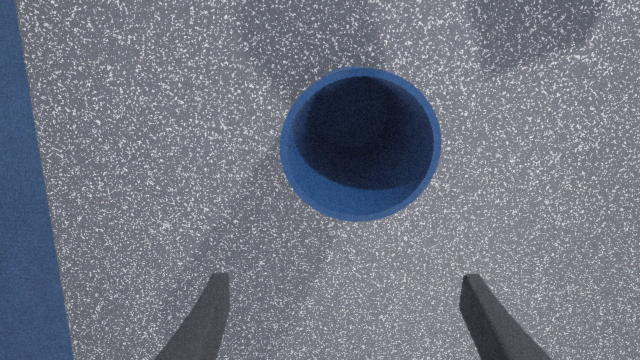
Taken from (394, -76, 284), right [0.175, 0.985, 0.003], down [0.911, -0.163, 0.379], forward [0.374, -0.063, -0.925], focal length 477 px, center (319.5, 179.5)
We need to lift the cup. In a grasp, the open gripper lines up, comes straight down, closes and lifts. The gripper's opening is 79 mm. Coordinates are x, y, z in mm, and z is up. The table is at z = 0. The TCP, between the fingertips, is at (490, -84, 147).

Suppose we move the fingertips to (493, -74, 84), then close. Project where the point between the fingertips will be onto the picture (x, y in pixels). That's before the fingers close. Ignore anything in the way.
(361, 209)

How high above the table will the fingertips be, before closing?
84 mm

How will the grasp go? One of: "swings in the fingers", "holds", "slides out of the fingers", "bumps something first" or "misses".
misses

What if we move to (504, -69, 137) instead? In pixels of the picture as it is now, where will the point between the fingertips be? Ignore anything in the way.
(391, 299)

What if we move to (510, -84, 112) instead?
(348, 279)
